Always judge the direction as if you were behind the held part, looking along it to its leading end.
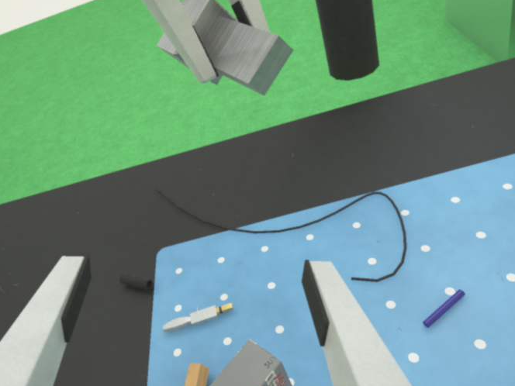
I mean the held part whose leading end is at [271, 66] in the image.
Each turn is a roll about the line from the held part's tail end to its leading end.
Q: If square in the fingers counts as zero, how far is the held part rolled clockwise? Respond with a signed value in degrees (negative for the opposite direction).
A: 32
